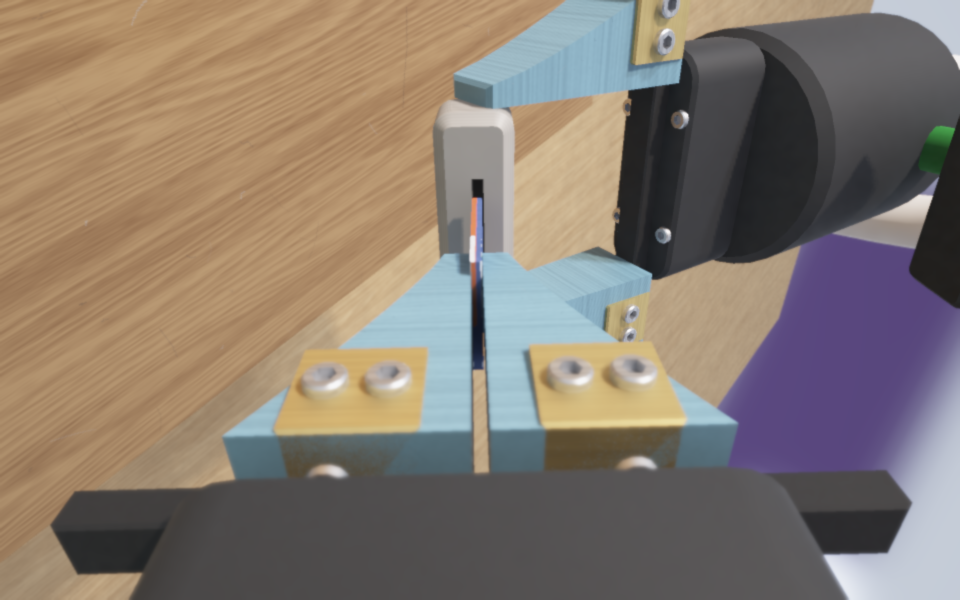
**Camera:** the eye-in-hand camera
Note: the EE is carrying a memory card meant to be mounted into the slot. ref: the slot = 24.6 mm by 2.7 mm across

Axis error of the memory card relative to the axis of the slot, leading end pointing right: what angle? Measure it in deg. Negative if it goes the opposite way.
0

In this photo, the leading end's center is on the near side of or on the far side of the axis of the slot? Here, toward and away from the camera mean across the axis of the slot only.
far side

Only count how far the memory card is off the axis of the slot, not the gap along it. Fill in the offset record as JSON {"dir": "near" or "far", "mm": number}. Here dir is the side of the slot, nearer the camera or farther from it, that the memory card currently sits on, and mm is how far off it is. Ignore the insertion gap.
{"dir": "far", "mm": 3}

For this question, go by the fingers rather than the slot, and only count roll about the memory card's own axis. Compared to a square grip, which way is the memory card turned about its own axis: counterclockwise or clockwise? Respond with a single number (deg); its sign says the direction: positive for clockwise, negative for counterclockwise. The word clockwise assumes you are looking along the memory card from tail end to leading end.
0

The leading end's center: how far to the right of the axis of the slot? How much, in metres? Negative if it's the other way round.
0.000
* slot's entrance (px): (478, 230)
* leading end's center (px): (478, 246)
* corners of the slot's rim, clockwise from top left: (471, 179), (483, 178), (485, 276), (473, 276)
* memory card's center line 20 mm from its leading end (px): (477, 287)
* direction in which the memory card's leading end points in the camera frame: [0.00, -0.50, 0.87]
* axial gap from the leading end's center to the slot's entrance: 0.002 m
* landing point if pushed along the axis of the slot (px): (478, 242)
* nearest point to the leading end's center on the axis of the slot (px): (478, 234)
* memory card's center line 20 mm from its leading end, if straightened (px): (477, 288)
